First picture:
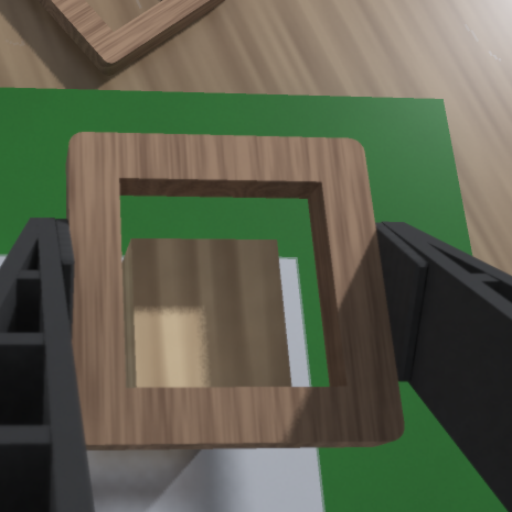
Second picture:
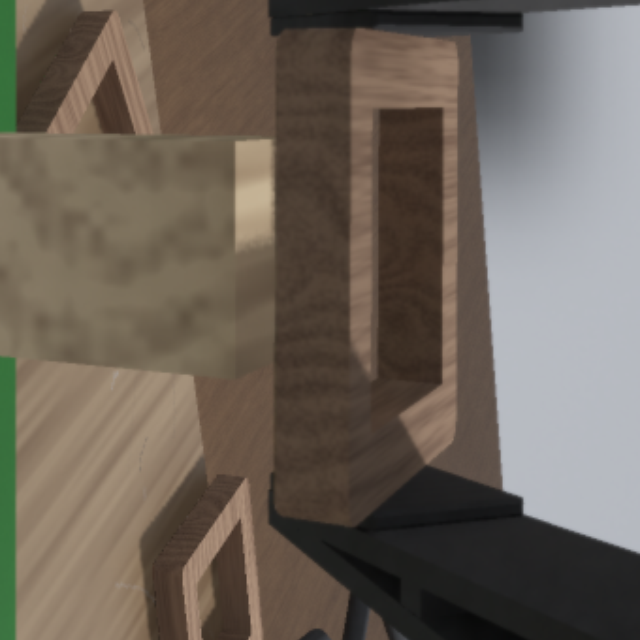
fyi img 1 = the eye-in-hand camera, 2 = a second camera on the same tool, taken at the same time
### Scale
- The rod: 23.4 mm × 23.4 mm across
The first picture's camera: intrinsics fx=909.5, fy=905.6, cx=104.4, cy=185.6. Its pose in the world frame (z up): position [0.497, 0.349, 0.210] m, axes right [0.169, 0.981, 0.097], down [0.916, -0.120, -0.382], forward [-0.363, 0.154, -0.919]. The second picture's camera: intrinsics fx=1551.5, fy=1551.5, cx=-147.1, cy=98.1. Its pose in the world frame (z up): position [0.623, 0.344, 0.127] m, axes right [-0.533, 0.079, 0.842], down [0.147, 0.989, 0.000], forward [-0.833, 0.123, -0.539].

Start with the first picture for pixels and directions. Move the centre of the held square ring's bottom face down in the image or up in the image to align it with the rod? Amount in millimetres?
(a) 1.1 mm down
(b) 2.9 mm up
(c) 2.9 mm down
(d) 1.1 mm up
a
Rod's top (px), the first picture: [209, 311]
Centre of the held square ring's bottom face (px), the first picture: [218, 292]
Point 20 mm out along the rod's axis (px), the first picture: [240, 272]
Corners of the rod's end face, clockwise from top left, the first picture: [131, 238], [277, 239], [292, 387], [136, 388]
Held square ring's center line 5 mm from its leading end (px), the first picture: [226, 282]
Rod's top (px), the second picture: [272, 250]
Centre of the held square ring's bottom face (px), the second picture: [341, 253]
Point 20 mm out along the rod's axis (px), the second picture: [475, 261]
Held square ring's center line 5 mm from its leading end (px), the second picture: [391, 256]
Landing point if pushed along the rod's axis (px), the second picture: [275, 250]
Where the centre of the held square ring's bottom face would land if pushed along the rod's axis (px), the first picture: [209, 304]
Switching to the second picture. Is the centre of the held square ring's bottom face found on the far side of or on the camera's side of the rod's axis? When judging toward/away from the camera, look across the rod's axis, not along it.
Far side
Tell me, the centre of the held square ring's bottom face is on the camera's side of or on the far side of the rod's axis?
Far side
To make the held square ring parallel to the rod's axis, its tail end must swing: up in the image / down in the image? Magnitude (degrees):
0°
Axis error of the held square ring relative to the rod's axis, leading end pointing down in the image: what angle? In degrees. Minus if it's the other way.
0
